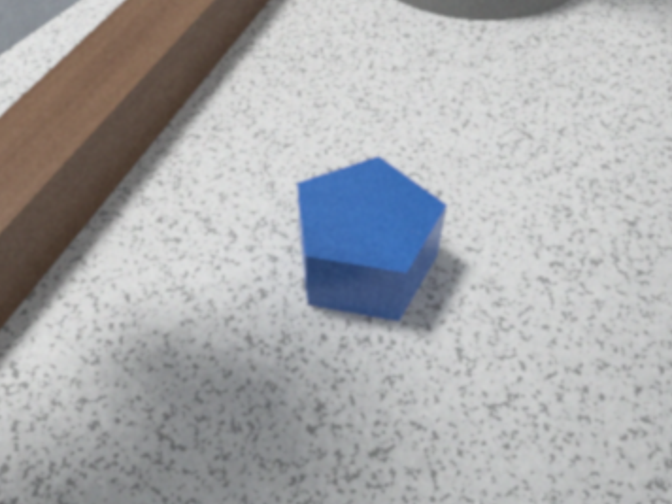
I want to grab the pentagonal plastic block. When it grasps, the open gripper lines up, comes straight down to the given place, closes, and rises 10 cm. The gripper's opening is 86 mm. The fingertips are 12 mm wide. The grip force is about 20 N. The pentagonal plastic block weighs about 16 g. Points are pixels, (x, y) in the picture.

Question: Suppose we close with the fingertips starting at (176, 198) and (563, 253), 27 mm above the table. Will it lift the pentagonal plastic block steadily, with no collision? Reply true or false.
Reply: false
